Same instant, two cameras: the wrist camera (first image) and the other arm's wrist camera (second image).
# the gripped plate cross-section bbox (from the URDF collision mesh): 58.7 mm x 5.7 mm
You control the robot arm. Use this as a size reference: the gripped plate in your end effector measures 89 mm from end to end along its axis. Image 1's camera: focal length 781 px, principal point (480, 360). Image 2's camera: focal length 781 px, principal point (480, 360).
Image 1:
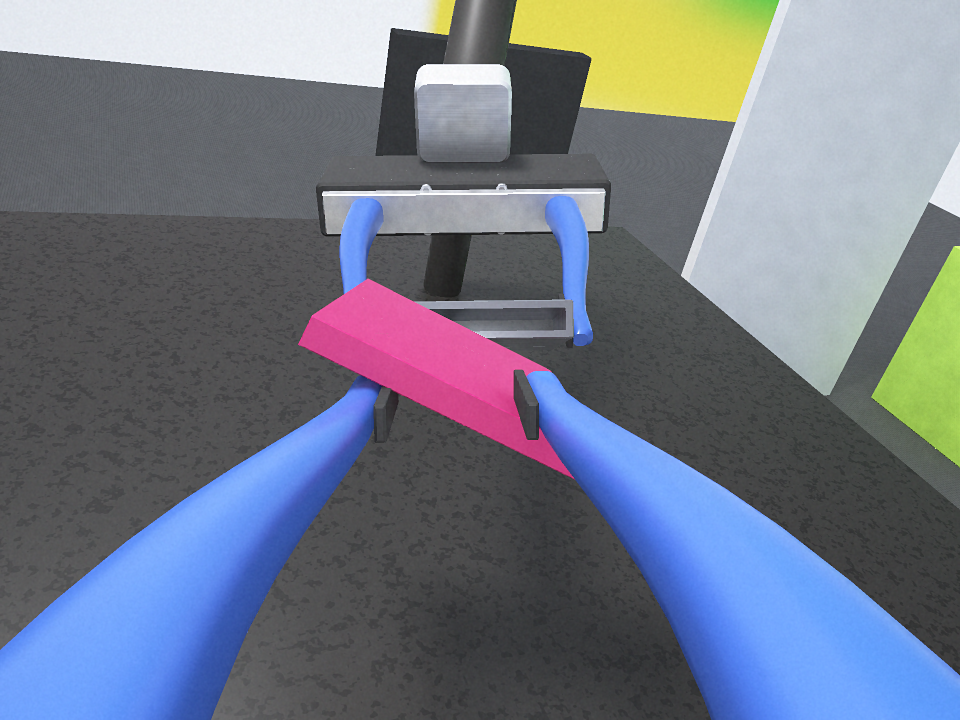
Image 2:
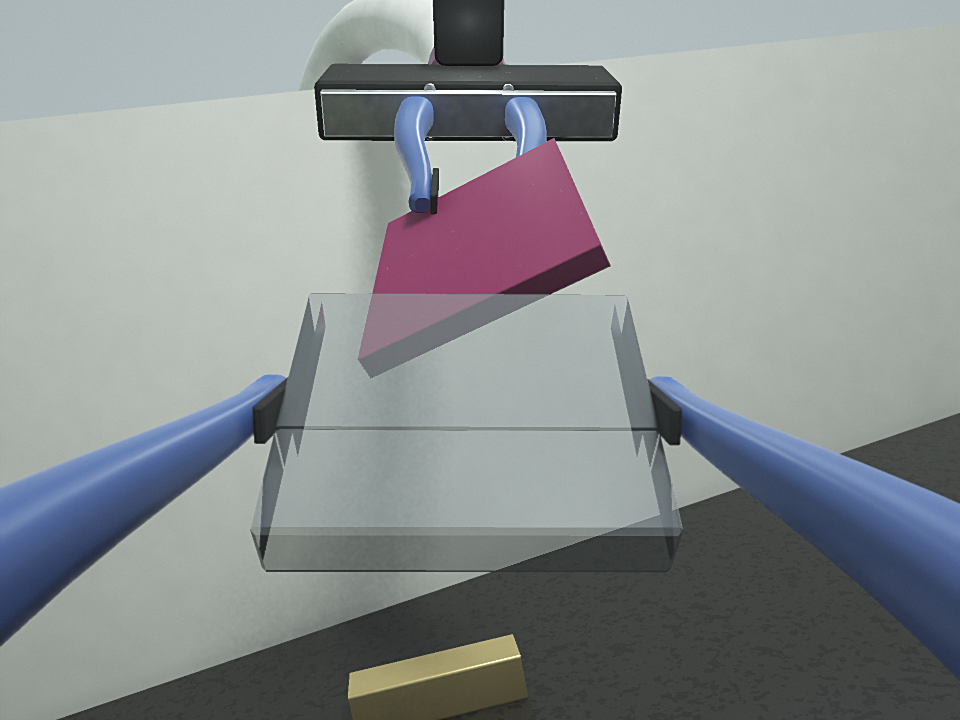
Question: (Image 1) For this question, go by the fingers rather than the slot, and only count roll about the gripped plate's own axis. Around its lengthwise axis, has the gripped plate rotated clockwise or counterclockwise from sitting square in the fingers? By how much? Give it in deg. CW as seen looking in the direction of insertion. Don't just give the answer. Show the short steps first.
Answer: Across its leading end, its midline runs from (363, 287) to (545, 378)
Square in the fingers, that would run from (353, 335) to (557, 332)
So it's rolled about 28° clockwise
Answer: 28° clockwise
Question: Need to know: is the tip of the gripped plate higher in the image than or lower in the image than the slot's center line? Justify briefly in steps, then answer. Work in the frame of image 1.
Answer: Leading end at (456, 333), slot at (464, 320)
Gap along the axis ≈ 5.7 mm
Pushed straight in, it lands at (456, 335)
Its miss has a component of 15.3 px toward the bottom of the picture
Scale that way ≈ 3.38 px/mm
Offset = 15.3 / 3.38 = 4.5 mm
Answer: lower
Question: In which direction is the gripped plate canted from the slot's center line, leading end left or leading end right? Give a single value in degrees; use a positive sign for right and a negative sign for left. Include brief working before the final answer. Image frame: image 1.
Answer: Leading end at (456, 333)
50 mm back along its center line: (456, 365)
If it were straight, that would be at (452, 315)
The difference has a component of 4.2 px right
At about 4.46 px/mm, that's 4.2 / 4.46 = 0.9 mm
Its tail end leans asin(0.9 / 50) = 1° that way, so its leading end points left
Answer: -1
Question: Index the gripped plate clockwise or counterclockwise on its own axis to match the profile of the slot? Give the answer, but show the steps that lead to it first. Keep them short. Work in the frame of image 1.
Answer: Across its leading end, its midline runs from (363, 287) to (545, 378)
Matched to the slot, that would run from (353, 335) to (557, 332)
So it's rolled about 28° clockwise
Answer: counterclockwise
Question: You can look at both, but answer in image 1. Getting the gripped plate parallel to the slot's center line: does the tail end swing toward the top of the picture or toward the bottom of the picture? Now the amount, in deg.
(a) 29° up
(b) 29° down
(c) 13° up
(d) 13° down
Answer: c
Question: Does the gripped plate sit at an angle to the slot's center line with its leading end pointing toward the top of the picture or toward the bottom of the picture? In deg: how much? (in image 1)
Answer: 13° up
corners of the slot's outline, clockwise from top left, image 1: (363, 310), (565, 307), (566, 330), (363, 332)
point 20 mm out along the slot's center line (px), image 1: (464, 312)
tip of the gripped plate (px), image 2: (480, 314)
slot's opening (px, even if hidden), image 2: (468, 314)
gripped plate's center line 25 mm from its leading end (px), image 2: (478, 268)
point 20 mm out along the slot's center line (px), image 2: (468, 258)
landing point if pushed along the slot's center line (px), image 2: (481, 331)
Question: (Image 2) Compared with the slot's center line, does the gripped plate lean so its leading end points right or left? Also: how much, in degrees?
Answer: 1° right
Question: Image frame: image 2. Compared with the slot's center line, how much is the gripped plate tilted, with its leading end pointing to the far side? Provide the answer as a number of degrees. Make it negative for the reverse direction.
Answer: -13
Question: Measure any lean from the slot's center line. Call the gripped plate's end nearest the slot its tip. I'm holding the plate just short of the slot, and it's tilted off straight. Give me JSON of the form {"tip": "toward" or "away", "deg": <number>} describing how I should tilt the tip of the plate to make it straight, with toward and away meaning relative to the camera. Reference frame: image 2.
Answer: {"tip": "away", "deg": 13}
